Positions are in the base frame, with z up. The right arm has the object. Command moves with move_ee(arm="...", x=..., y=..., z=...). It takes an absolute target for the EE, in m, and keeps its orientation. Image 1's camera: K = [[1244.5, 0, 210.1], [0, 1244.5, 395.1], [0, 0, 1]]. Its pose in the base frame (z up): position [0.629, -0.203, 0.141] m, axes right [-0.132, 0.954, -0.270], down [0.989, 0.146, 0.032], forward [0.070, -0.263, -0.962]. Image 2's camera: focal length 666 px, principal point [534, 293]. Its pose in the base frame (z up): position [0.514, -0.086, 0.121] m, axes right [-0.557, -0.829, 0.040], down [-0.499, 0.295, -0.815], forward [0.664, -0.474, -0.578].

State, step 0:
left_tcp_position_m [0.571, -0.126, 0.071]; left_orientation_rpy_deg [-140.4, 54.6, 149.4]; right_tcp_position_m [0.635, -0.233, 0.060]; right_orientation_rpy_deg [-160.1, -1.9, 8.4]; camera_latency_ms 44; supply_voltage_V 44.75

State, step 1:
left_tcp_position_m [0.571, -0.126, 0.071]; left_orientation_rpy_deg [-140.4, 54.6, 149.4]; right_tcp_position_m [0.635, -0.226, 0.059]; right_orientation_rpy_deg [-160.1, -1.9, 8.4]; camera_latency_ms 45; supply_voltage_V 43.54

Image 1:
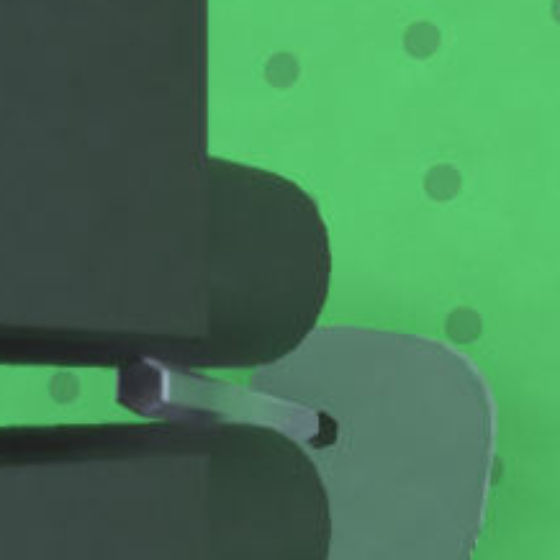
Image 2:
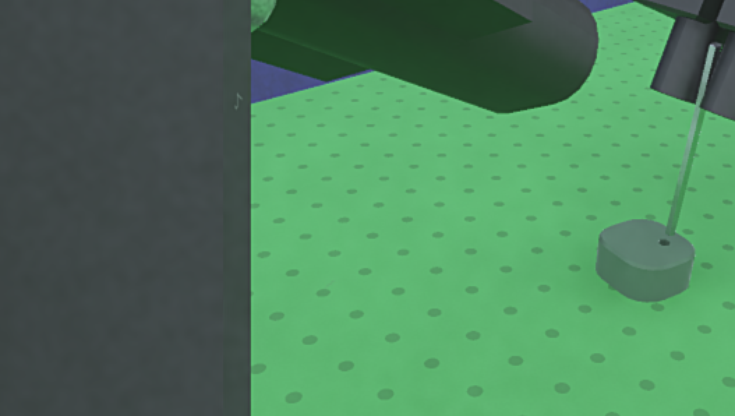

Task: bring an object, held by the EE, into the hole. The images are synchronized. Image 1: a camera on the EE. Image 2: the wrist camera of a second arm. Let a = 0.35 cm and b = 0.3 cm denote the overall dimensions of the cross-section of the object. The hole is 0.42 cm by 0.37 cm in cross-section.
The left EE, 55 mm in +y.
move_ee(arm="left", x=0.571, y=-0.071, z=0.071)
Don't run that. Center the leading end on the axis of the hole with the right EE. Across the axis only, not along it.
move_ee(arm="right", x=0.636, y=-0.225, z=0.059)
